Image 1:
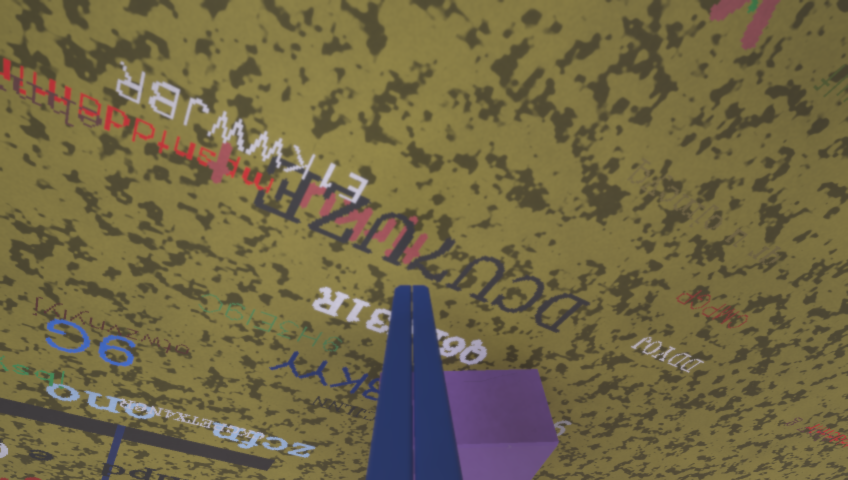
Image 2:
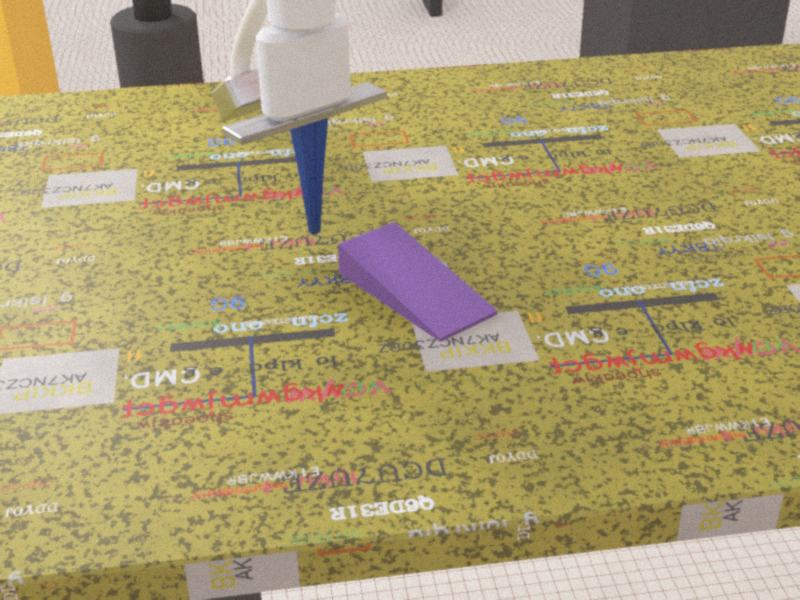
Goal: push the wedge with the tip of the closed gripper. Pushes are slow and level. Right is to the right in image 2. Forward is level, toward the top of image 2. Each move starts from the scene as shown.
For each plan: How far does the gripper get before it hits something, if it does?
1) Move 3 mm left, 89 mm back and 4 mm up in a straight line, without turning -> All the way
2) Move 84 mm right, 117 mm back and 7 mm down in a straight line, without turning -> About 40 mm
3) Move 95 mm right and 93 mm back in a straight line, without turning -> About 40 mm
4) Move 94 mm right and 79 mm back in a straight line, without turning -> About 42 mm
